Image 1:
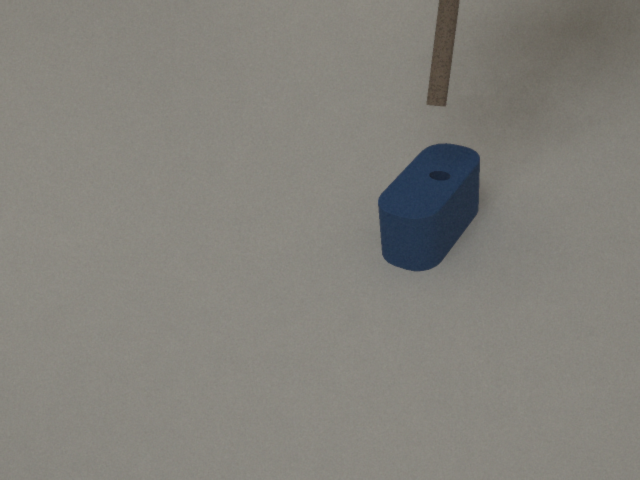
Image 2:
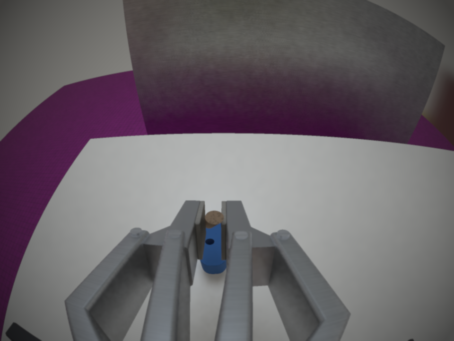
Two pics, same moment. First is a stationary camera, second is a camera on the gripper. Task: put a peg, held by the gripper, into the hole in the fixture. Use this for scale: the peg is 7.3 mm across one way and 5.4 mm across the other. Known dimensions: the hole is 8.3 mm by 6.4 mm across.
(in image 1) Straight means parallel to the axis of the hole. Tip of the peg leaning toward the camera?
Yes
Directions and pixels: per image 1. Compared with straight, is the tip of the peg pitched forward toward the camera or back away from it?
The tip is pitched forward toward the camera.
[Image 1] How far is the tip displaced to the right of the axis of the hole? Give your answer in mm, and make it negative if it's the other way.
-1
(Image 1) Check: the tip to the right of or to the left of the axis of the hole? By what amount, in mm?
Left, 1 mm
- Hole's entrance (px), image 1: (439, 175)
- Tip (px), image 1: (436, 105)
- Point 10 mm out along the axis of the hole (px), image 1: (439, 153)
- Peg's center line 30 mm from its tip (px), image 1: (447, 17)
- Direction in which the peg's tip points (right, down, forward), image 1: [-0.09, 0.98, 0.20]
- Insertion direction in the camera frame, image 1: [0.12, 0.78, 0.61]
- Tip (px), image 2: (208, 225)
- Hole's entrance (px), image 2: (209, 241)
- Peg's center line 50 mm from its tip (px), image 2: (211, 221)
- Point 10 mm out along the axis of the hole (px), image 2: (209, 236)
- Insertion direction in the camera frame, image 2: [0.00, 0.72, 0.70]
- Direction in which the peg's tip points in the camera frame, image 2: [-0.10, 0.30, 0.95]
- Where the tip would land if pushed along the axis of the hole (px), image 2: (211, 241)
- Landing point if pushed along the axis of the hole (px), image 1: (437, 175)
